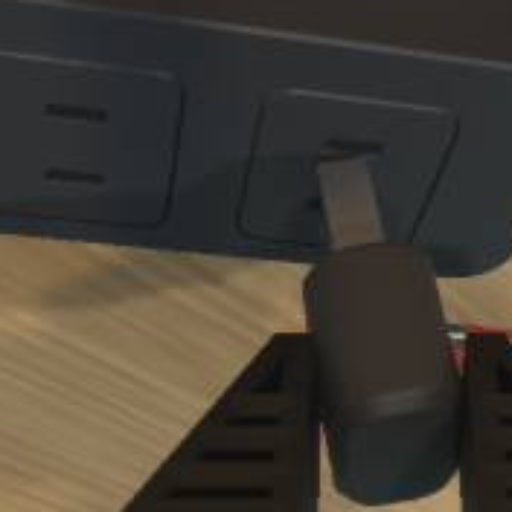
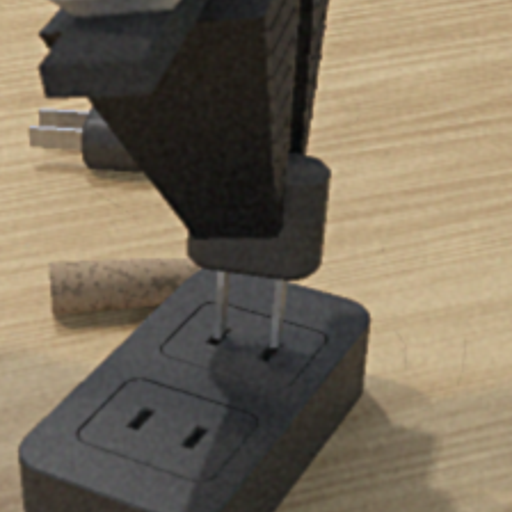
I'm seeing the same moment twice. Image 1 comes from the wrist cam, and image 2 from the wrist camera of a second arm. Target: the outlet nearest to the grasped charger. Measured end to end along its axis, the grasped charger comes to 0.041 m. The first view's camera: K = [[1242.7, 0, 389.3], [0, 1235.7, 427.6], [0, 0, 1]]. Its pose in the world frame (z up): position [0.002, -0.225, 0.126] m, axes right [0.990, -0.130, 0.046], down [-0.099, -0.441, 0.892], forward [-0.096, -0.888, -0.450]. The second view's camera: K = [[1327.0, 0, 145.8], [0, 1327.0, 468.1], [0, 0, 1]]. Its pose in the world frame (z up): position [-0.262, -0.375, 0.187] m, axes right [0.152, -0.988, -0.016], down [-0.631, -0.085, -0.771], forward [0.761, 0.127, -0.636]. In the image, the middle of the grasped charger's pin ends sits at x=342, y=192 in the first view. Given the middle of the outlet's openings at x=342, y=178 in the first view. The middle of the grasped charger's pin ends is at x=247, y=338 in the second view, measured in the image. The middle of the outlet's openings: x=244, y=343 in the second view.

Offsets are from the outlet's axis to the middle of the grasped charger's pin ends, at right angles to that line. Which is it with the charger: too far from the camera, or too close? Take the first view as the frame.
Too far from the camera, 0.8 mm.

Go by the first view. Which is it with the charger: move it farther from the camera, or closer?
Move it closer to the camera, 0.8 mm.

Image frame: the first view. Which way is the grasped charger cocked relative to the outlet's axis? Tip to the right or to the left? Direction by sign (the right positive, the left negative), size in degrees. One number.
-8

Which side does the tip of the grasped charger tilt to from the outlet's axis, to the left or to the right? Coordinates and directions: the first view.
left

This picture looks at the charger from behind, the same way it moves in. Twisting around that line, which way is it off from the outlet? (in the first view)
Counterclockwise.

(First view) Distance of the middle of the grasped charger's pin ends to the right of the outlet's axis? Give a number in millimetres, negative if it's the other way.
-0.1
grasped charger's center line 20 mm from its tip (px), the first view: x=369, y=317
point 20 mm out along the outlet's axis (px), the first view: x=347, y=304
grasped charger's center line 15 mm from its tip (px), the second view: x=252, y=275
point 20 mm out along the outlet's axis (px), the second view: x=247, y=265
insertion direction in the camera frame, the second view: [0.02, 0.77, 0.64]
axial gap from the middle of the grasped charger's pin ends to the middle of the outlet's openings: 1.6 mm
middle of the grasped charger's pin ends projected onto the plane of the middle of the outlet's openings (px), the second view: x=247, y=344
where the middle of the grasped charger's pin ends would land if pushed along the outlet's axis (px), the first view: x=341, y=182
